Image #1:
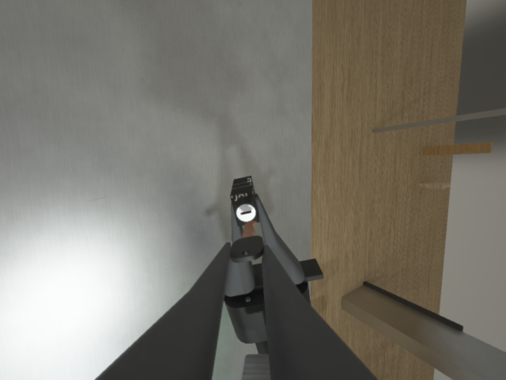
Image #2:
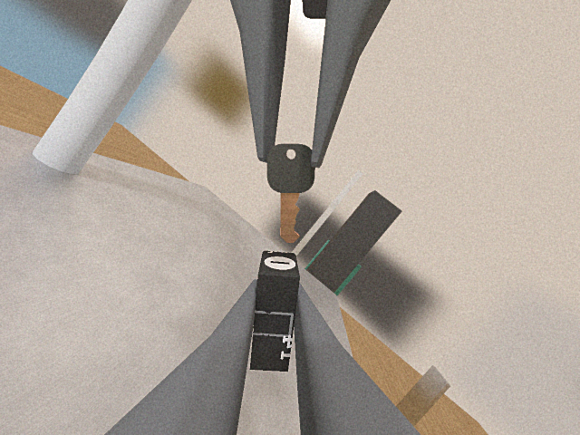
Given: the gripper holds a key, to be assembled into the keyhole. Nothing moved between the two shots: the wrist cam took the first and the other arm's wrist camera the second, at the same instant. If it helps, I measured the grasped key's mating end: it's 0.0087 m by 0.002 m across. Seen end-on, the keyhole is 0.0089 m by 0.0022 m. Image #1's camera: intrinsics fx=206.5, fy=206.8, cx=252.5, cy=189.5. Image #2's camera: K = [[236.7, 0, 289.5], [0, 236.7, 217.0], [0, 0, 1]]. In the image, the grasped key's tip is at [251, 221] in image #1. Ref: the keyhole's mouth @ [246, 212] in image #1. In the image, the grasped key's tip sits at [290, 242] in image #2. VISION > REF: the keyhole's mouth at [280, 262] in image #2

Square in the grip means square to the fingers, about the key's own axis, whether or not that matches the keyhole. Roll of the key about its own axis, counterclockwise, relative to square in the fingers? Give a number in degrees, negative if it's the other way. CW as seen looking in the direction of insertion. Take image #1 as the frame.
20
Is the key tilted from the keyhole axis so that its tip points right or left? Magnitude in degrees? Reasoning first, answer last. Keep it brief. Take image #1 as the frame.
Tip at [251, 221]
30 mm back along its center line: [247, 246]
If it were straight, that would be at [252, 245]
The difference has a component of 4.7 px left
At about 1.67 px/mm, that's 4.7 / 1.67 = 2.8 mm
Its rear end leans asin(2.8 / 30) = 5° that way, so its tip points right
Answer: Right, 5°
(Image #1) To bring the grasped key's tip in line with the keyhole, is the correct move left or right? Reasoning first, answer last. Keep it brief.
Tip at [251, 221], keyhole at [246, 212]
Gap along the axis ≈ 11.4 mm
Pushed straight in, it lands at [250, 215]
Its miss has a component of 4.9 px right
Scale that way ≈ 1.27 px/mm
Offset = 4.9 / 1.27 = 3.9 mm
Answer: Left
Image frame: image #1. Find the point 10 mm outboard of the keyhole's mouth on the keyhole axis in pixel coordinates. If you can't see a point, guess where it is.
[246, 218]
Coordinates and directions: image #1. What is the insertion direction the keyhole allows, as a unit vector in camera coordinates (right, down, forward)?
[-0.03, -0.32, 0.95]
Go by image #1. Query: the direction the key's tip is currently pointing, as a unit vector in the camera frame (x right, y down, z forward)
[0.07, -0.34, 0.94]
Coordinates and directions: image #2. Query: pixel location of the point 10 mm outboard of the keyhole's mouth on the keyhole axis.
[282, 242]
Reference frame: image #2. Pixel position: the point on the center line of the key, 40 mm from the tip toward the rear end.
[291, 149]
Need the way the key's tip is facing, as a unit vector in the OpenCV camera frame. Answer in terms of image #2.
[-0.01, 0.98, 0.22]
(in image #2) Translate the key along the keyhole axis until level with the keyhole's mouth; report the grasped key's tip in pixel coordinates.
[287, 265]
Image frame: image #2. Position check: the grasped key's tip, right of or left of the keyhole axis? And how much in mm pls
Right, 3.5 mm
